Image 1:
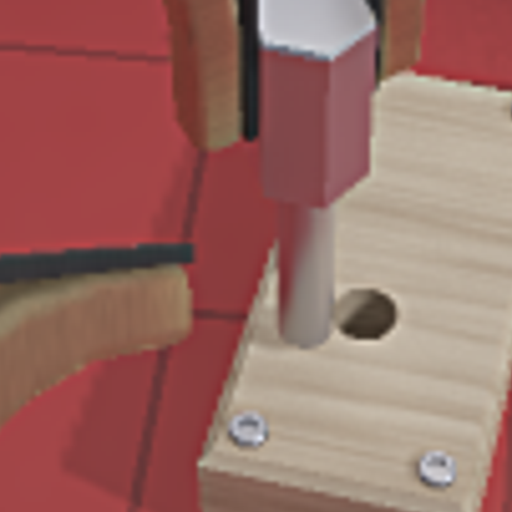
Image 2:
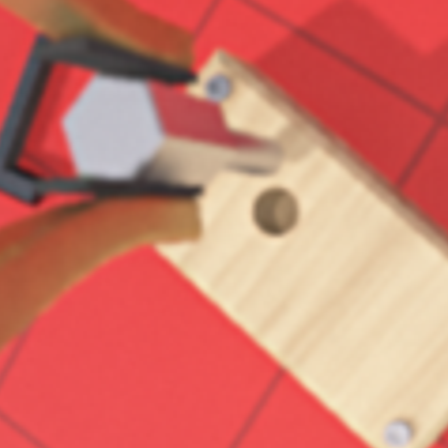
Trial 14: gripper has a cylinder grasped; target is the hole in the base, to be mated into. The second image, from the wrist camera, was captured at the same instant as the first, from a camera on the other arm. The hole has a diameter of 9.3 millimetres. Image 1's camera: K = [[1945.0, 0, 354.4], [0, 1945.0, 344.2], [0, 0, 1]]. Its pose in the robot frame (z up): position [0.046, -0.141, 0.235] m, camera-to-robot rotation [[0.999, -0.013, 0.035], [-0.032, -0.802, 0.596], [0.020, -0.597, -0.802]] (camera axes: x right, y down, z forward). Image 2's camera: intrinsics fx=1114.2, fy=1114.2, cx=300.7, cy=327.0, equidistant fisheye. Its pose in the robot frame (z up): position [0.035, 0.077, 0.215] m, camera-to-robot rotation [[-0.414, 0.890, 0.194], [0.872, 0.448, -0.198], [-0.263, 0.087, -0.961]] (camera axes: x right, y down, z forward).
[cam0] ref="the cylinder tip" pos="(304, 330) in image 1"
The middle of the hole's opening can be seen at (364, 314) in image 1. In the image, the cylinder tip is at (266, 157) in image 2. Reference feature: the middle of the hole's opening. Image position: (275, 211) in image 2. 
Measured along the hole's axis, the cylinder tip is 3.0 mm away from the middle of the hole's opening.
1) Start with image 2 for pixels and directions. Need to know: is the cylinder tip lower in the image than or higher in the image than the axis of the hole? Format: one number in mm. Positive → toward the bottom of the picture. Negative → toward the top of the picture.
-9.5

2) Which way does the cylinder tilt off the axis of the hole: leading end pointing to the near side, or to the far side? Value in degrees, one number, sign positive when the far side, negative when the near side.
-2

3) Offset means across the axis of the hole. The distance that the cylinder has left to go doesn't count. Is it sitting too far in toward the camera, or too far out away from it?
Too far out away from it
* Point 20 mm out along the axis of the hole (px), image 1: (368, 220)
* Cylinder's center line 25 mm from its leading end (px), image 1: (306, 215)
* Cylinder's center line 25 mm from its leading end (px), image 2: (214, 147)
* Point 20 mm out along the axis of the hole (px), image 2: (240, 210)
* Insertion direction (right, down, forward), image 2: [0.26, -0.09, 0.96]
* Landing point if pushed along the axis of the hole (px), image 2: (271, 158)
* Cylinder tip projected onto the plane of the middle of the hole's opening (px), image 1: (304, 343)
